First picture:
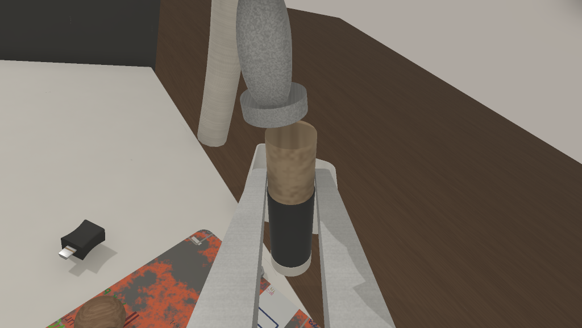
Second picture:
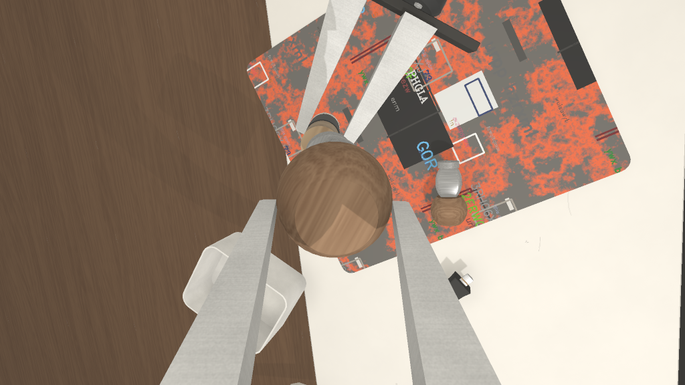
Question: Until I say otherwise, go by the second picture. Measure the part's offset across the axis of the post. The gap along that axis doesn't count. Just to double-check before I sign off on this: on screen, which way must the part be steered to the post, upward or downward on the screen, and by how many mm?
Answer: Upward, 4 mm
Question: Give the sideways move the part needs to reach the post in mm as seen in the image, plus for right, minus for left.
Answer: -6 mm
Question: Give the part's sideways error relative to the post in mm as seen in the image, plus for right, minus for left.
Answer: +6 mm
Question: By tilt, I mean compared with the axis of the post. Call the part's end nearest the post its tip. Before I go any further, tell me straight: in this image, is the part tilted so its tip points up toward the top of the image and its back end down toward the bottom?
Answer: Yes
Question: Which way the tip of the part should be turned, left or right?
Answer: It should be turned to the right.
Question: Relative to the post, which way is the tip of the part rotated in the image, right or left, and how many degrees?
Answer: Left, 3 degrees
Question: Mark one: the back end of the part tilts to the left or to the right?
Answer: right
